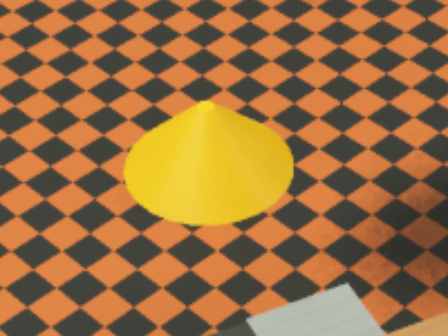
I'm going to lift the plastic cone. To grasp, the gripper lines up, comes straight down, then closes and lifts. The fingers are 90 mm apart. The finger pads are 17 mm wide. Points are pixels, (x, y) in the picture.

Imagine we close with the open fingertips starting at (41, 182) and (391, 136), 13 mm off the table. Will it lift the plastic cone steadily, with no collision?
No
